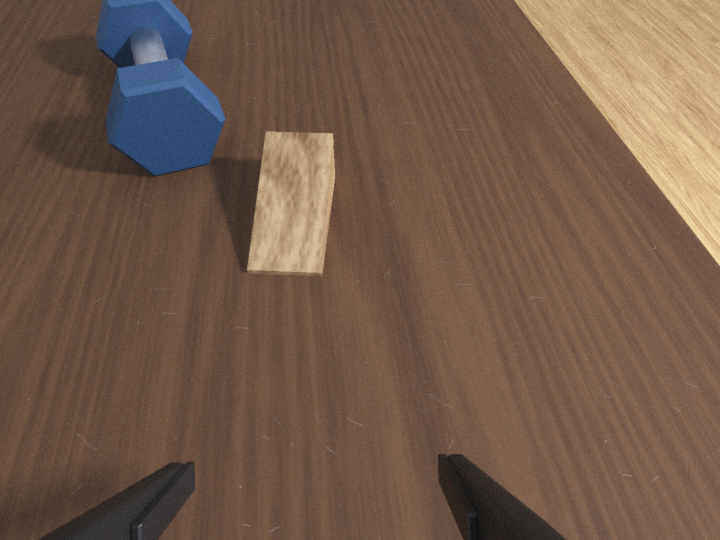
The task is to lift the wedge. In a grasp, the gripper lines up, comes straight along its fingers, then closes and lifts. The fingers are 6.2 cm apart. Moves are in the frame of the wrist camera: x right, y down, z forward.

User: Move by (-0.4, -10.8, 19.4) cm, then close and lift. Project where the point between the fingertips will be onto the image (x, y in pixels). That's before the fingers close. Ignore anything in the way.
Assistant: (337, 181)

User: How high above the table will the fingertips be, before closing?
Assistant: 1.2 cm

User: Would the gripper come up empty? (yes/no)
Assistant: yes
